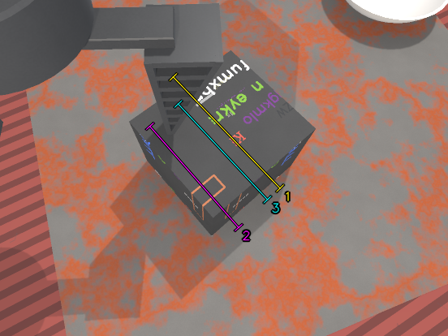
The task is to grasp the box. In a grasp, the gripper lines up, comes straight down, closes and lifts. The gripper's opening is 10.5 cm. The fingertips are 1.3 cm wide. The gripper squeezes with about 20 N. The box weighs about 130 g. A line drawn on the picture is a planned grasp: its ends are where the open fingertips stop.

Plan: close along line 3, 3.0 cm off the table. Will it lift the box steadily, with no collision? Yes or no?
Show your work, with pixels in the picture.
Open fingertips: [178, 104] and [267, 199]
Way in: clear.
The fingers overlap it by 4.1 cm from their tips.
Width at the pads: 8.3 cm
Once gripped, the pads press on it head-on.
Weight: about 130 g
Center of mass: [220, 146], 0.0 cm horizontally from the middle of where it's gripped
The pads can hold that.
Answer: Yes
